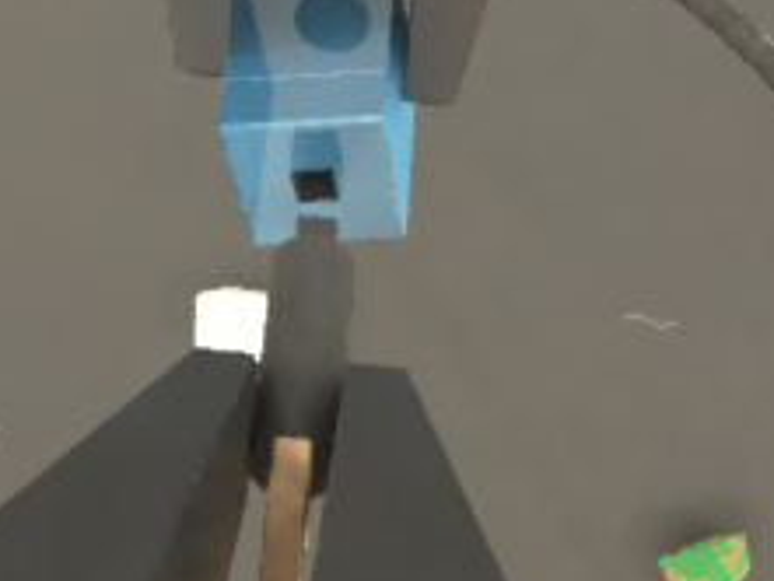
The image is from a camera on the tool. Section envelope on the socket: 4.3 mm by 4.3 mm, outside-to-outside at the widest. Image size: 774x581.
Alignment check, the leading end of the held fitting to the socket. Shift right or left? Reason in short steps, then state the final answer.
Tip at x=317, y=229, socket at x=314, y=186
Gap along the axis ≈ 3.9 mm
Pushed straight in, it lands at x=320, y=201
Its miss has a component of 7.0 px right
Scale that way ≈ 10.06 px/mm
Offset = 7.0 / 10.06 = 0.7 mm
Final answer: Left

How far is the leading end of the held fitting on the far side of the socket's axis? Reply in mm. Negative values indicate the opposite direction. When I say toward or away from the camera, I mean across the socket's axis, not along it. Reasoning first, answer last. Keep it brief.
Tip at x=317, y=229, socket at x=314, y=186
Gap along the axis ≈ 3.9 mm
Pushed straight in, it lands at x=320, y=201
Its miss has a component of 14.2 px away from the camera
Scale that way ≈ 7.33 px/mm
Offset = 14.2 / 7.33 = 1.9 mm
Final answer: 1.9

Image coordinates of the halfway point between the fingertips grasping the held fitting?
x=297, y=428

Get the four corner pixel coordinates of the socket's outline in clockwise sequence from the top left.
x=289, y=171, x=332, y=168, x=339, y=200, x=297, y=203

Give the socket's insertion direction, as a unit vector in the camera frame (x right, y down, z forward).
[0.04, -0.87, 0.48]

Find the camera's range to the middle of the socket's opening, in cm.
16.4 cm

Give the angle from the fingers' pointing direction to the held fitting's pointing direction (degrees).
34°

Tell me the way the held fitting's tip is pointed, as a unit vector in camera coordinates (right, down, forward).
[0.04, -0.87, 0.48]
